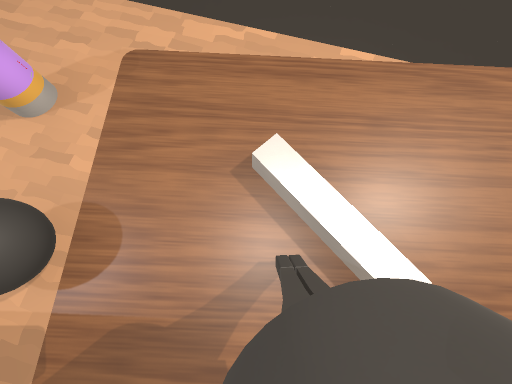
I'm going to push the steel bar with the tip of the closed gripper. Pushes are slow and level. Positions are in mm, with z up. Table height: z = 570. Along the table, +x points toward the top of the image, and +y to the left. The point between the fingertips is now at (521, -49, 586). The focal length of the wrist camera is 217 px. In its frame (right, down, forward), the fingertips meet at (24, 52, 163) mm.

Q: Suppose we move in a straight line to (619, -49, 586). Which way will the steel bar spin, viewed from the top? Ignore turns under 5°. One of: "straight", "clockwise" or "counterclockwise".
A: clockwise

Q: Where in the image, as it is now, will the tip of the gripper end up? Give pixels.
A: (283, 144)

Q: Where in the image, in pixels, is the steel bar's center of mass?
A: (328, 216)

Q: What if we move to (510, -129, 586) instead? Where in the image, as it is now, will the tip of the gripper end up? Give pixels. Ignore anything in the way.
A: (395, 275)

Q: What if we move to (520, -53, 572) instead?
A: (290, 261)

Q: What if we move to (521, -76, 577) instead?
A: (321, 261)

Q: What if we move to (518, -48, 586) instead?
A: (287, 264)
